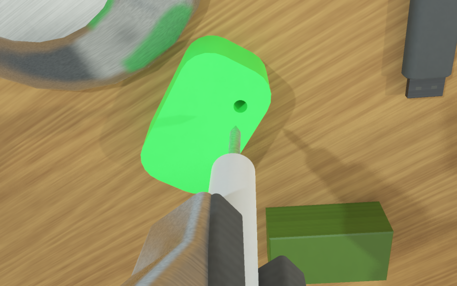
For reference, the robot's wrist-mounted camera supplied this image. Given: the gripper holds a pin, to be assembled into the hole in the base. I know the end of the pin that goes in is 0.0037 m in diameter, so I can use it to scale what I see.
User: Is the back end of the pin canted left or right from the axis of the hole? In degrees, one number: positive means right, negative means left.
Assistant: -2

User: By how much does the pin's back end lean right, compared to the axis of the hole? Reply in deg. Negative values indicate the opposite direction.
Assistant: -2

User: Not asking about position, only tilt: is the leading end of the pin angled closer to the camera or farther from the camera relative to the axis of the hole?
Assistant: farther

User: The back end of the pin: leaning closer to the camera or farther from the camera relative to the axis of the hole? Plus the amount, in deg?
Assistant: 2° closer
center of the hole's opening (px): (240,106)
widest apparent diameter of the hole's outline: 14 px
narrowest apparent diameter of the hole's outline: 13 px
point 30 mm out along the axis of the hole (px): (242,147)
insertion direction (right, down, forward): [0.00, -0.50, 0.87]
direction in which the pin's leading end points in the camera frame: [0.04, -0.46, 0.89]
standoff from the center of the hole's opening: 14 mm
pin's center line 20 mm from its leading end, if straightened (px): (236,156)
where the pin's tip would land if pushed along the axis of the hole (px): (235,108)
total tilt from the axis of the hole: 3°
